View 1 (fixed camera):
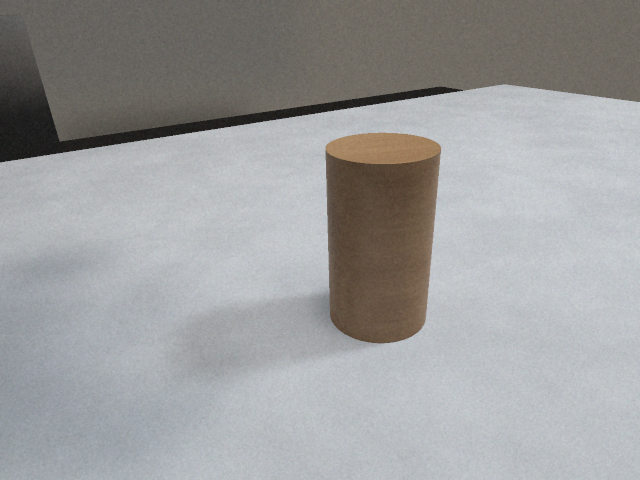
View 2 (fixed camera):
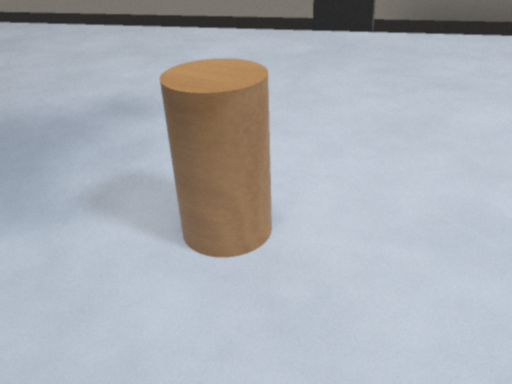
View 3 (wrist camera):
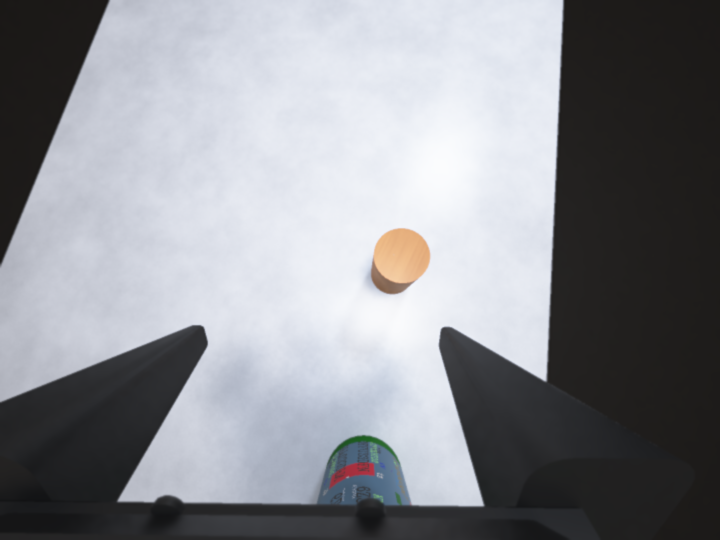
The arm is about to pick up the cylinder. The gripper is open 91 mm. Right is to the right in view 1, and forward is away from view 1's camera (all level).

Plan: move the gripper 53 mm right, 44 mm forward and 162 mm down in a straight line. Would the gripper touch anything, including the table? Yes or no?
Yes
